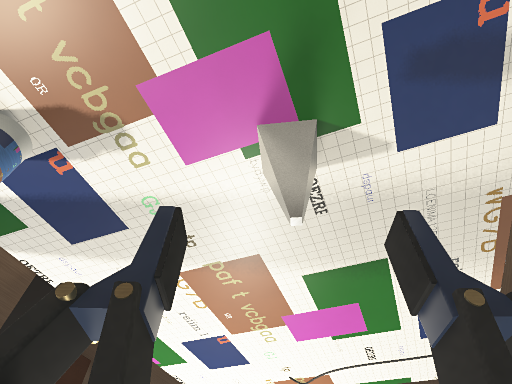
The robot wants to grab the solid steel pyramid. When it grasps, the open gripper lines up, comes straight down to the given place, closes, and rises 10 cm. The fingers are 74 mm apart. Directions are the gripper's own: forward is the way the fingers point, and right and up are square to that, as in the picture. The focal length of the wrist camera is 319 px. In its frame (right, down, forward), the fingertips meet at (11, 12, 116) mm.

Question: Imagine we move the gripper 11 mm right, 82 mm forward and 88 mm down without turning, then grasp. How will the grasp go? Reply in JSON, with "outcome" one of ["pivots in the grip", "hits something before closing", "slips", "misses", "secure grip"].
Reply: {"outcome": "misses"}

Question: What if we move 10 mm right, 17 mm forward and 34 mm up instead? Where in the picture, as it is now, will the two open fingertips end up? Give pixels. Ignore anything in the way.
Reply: (209, 116) and (430, 119)

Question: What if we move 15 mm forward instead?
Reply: (192, 198) and (378, 201)
